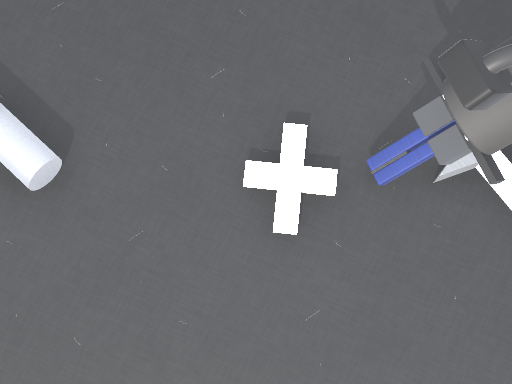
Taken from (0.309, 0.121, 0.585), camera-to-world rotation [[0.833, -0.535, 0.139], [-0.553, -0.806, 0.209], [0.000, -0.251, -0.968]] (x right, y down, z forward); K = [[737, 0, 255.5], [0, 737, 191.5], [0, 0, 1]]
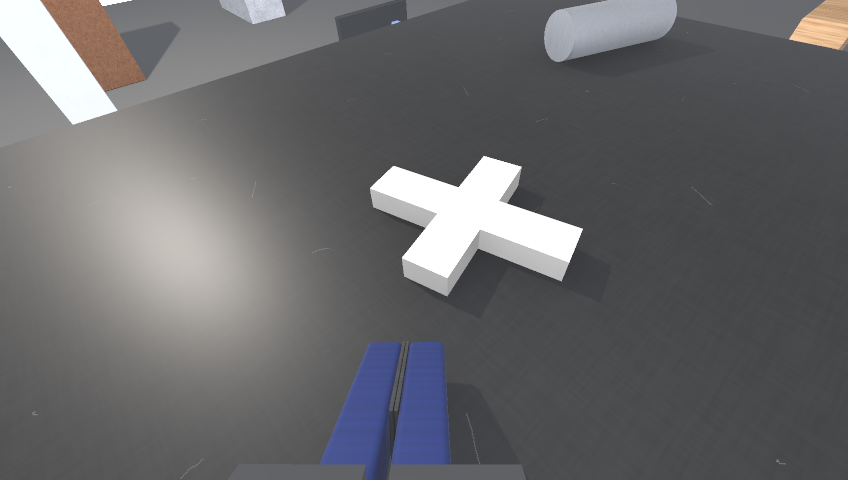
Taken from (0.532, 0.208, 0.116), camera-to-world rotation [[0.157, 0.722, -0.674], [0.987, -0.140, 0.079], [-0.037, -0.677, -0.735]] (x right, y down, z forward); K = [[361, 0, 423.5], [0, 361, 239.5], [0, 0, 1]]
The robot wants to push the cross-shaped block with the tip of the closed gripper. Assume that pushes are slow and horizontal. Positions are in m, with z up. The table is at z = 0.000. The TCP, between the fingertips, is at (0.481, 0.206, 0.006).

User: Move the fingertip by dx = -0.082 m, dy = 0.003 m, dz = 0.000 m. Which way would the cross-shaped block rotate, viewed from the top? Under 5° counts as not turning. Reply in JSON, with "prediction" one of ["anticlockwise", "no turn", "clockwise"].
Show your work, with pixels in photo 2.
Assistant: The push goes from (406, 359) to (392, 193).
In photo 2, it goes mostly up.
The center of mass is at (467, 217).
The push's line passes left of the center of mass.
Pushing up, left of the center of mass, turns it clockwise.
Answer: {"prediction": "clockwise"}
